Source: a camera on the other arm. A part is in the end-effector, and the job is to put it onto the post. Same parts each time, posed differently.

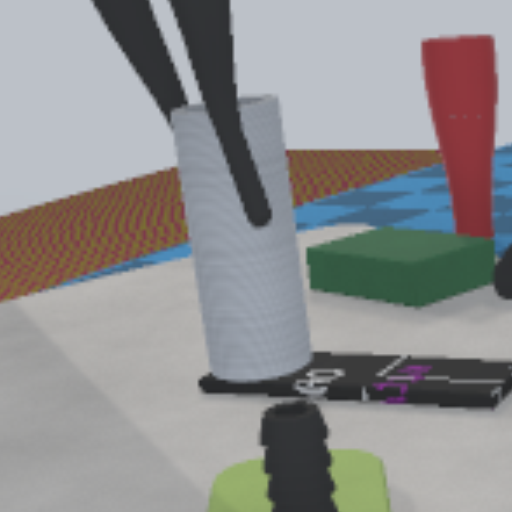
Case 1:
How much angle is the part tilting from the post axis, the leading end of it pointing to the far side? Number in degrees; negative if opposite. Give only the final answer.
1
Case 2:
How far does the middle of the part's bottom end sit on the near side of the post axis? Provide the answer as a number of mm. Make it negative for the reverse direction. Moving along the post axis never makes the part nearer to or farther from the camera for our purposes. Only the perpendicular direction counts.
1
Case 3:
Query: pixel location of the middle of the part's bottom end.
(261, 364)

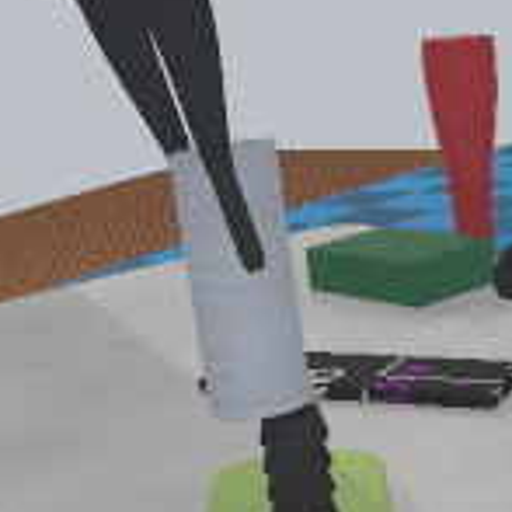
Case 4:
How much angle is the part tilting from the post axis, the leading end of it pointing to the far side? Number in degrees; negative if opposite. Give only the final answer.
-3
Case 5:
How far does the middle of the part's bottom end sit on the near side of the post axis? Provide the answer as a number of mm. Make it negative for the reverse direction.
2
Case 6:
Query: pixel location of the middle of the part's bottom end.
(260, 405)

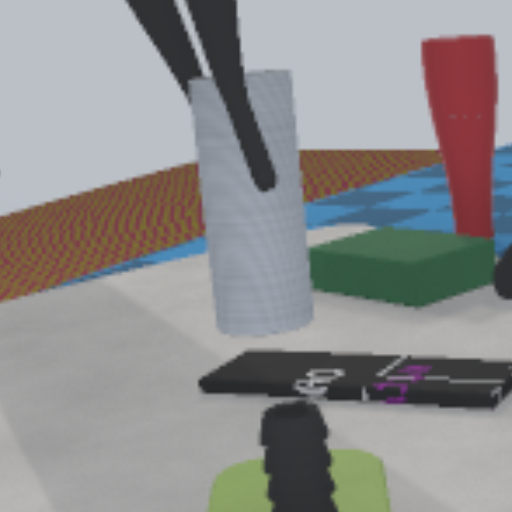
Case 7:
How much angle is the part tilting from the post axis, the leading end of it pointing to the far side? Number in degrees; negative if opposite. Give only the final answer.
-1
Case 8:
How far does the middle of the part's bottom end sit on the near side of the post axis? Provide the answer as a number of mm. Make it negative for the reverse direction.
-14
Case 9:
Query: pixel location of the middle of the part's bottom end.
(265, 323)

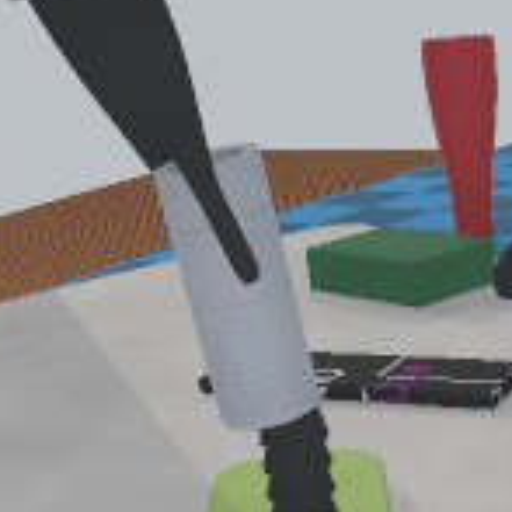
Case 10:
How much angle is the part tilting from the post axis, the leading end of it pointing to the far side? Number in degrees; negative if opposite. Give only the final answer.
3
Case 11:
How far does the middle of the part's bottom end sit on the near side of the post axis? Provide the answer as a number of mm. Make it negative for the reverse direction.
1
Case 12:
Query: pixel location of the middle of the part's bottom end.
(270, 408)

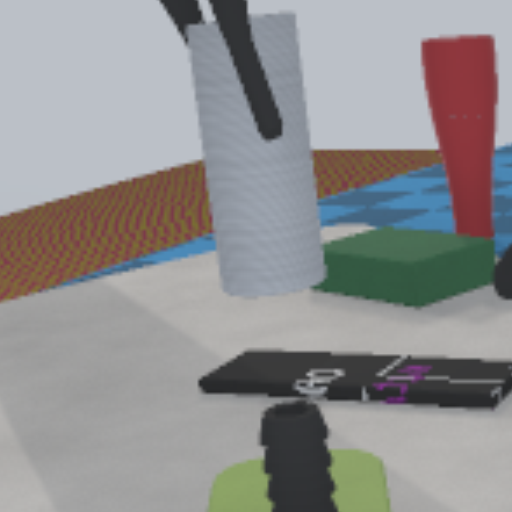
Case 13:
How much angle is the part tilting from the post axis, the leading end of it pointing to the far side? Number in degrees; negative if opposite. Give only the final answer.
0
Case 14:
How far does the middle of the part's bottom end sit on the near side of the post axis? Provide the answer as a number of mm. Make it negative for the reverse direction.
0
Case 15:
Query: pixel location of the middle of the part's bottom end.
(274, 283)
